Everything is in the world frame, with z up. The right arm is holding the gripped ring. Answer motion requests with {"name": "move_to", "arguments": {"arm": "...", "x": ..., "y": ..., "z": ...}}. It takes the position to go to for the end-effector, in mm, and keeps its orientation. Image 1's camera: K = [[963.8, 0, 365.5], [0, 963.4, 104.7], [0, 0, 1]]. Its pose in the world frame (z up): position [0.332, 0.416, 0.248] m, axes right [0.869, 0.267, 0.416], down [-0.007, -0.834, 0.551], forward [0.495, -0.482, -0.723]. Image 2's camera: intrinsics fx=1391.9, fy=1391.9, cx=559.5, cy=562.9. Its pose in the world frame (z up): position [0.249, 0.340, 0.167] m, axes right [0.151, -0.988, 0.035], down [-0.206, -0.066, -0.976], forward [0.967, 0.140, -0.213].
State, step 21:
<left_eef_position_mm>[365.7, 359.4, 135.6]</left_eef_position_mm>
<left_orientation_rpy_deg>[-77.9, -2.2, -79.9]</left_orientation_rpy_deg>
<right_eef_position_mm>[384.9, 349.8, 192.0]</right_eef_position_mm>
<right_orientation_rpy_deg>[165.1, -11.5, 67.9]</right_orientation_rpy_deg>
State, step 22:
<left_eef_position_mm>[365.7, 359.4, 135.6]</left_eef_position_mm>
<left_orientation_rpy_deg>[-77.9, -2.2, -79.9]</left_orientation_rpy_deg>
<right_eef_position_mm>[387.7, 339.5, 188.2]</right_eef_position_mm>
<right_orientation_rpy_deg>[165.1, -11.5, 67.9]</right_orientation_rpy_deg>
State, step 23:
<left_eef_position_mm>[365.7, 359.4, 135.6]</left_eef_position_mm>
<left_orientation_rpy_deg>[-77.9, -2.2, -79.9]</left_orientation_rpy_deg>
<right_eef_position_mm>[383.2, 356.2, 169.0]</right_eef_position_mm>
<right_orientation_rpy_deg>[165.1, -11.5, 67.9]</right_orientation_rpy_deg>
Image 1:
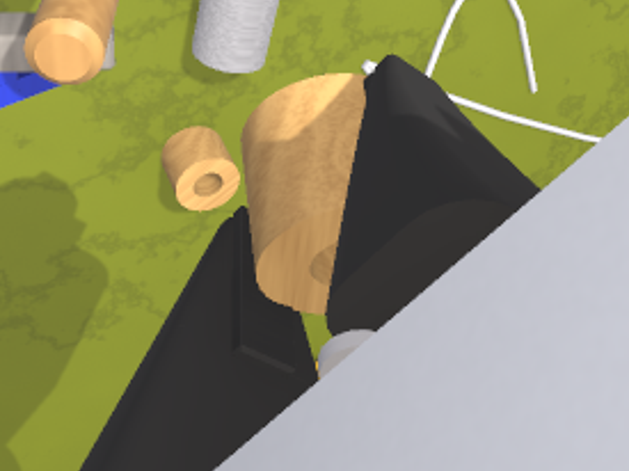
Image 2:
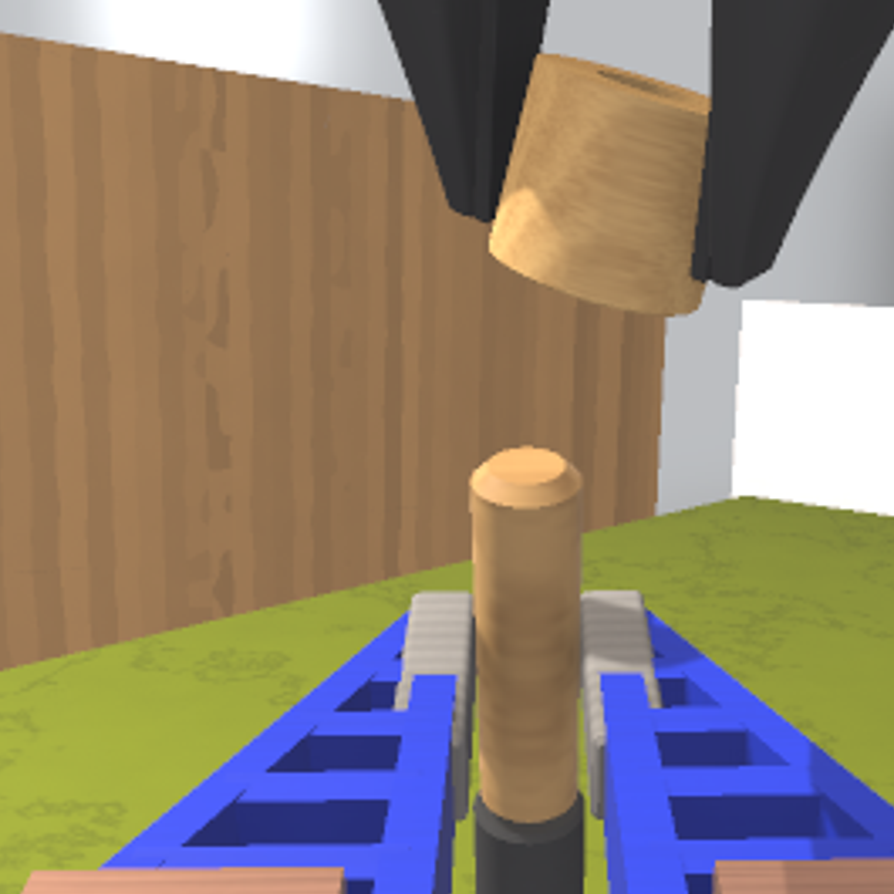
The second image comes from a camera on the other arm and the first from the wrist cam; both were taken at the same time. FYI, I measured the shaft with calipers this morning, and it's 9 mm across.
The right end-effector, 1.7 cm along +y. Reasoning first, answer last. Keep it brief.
Now at [383.2, 356.2, 169.0]
Move by [0.0, 17.0, 0.0]
x: 383.2 + 0.0 = 383.2
y: 356.2 + 17.0 = 373.2
z: 169.0 + 0.0 = 169.0
Answer: {"name": "move_to", "arguments": {"arm": "right", "x": 383.2, "y": 373.2, "z": 169.0}}
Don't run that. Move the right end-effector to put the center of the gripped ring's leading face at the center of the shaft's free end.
{"name": "move_to", "arguments": {"arm": "right", "x": 354.8, "y": 357.4, "z": 154.5}}
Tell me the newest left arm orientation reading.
[-77.9, -2.2, -79.9]
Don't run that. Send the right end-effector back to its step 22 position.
{"name": "move_to", "arguments": {"arm": "right", "x": 387.7, "y": 339.5, "z": 188.2}}
